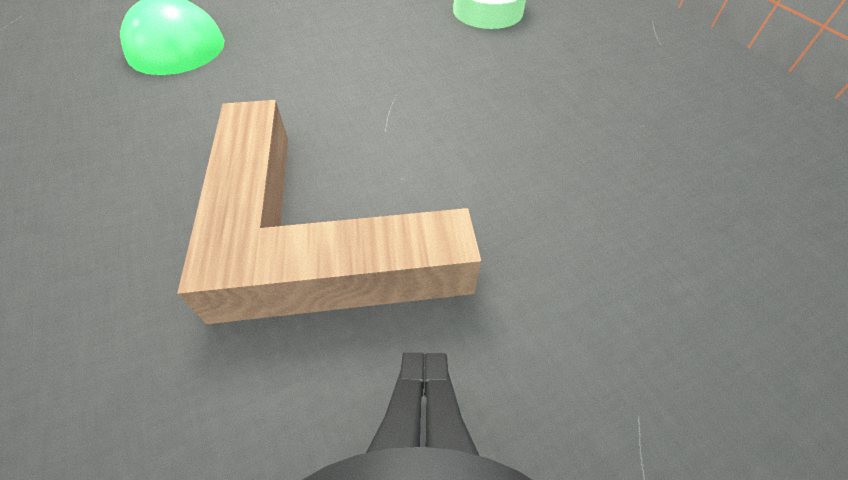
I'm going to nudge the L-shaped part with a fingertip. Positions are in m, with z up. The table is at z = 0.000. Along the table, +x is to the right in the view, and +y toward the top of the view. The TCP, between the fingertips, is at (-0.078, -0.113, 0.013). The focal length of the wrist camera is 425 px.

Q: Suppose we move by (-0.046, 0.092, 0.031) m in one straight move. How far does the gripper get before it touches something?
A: About 0.034 m
